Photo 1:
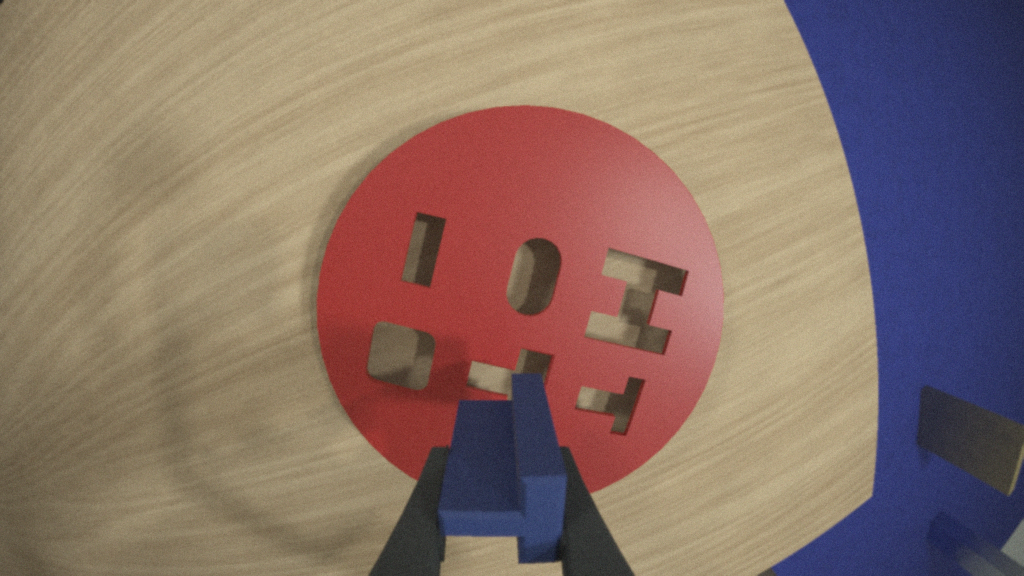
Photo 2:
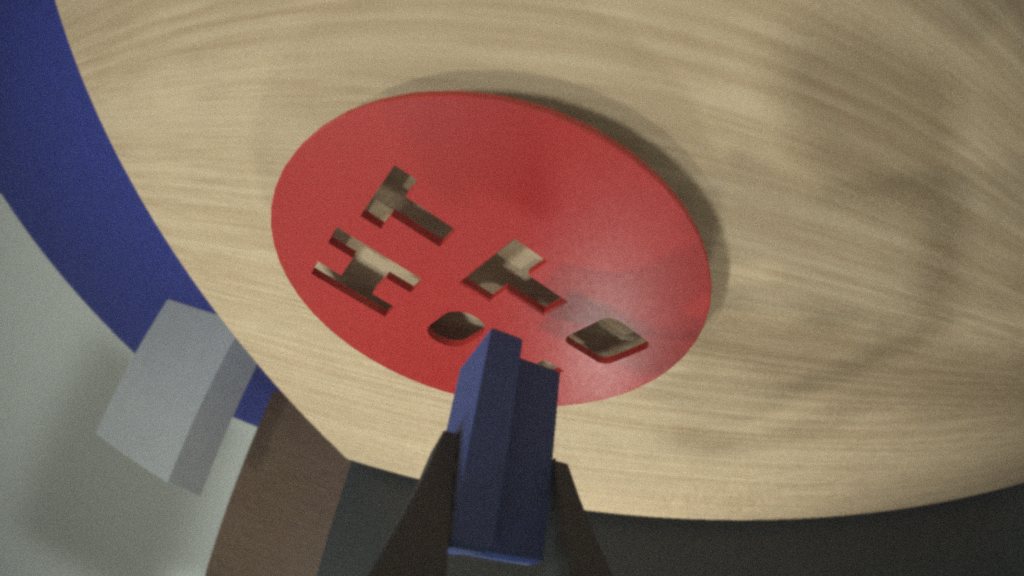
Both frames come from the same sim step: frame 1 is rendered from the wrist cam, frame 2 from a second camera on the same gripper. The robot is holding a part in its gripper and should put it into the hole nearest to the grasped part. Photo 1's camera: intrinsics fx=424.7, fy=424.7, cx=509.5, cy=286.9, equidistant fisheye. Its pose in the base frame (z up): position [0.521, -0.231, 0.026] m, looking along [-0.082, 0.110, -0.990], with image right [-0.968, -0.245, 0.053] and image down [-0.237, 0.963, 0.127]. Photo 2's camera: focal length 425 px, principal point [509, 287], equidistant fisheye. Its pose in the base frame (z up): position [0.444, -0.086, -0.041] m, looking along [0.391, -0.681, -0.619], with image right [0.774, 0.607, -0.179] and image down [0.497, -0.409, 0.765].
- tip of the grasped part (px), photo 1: [499, 408]
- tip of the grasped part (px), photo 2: [515, 361]
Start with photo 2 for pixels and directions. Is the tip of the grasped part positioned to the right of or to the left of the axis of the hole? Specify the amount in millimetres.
right, 2.9 mm
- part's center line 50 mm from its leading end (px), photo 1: [500, 509]
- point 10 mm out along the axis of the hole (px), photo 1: [507, 392]
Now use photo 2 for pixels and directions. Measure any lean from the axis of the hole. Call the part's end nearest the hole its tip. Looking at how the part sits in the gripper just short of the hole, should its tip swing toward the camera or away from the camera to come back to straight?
Its tip should swing 3° toward the camera.
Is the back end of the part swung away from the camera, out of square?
No
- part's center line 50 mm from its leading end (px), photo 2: [489, 532]
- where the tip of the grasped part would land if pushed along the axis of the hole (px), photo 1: [497, 381]
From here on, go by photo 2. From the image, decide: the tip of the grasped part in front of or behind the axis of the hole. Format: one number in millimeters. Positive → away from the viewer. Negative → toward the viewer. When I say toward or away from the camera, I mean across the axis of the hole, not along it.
1.9
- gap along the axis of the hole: 26.3 mm
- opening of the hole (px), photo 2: [521, 286]
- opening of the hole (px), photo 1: [506, 383]
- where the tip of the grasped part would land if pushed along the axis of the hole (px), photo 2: [529, 292]
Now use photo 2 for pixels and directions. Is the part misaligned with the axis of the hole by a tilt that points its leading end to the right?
no
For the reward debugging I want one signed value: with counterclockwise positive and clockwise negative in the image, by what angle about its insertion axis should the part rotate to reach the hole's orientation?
-14°
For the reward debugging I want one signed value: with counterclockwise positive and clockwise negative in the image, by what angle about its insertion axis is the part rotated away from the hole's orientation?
14°
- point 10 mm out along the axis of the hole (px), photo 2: [516, 311]
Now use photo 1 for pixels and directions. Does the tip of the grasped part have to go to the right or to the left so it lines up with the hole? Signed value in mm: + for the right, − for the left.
3.3
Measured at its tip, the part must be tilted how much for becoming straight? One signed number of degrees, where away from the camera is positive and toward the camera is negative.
+3°
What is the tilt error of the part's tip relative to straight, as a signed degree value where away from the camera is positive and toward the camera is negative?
-3°
